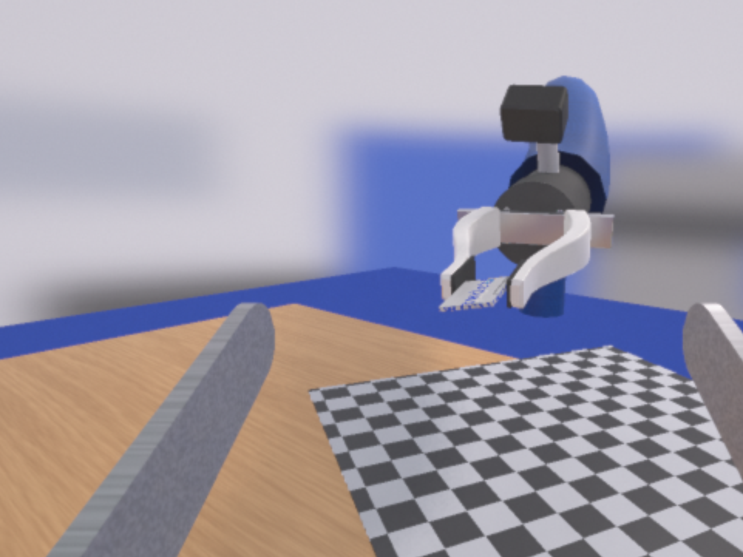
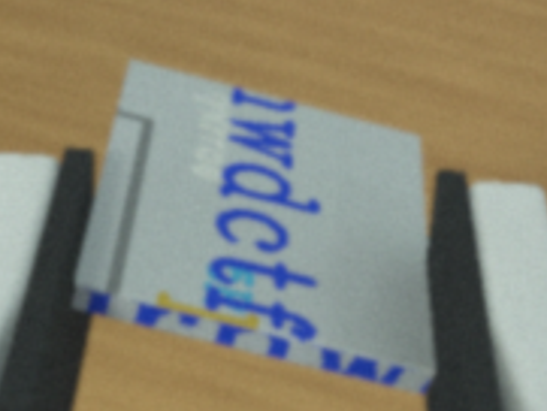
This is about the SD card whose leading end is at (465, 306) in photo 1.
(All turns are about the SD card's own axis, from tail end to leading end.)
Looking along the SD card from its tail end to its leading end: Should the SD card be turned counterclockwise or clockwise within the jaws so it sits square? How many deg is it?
12° counterclockwise

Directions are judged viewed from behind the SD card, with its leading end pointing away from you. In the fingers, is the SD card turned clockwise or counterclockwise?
Clockwise

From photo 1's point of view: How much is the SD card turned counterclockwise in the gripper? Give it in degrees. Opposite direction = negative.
12

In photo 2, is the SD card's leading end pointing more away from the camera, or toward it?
Away
